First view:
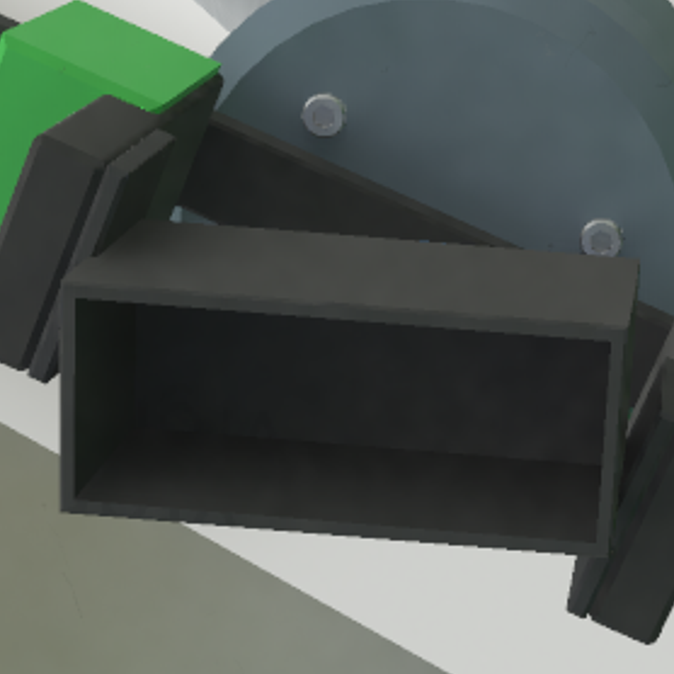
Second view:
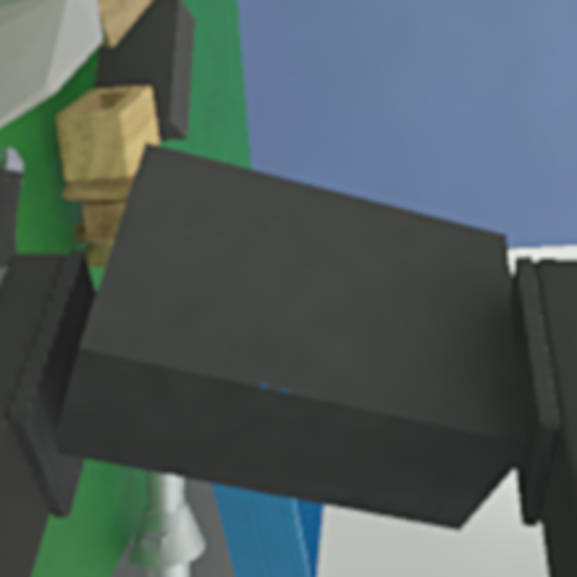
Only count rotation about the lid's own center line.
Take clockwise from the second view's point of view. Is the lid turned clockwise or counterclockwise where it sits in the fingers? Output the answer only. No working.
clockwise

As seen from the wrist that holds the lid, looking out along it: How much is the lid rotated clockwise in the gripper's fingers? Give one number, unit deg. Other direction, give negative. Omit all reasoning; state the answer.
20

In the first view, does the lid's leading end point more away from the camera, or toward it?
toward
